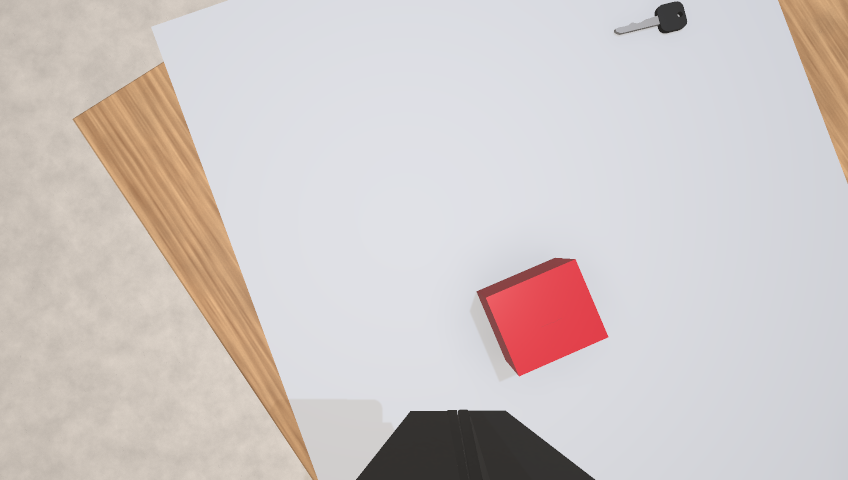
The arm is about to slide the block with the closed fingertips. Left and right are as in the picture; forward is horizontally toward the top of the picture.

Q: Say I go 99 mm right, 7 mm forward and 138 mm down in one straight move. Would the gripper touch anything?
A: No.
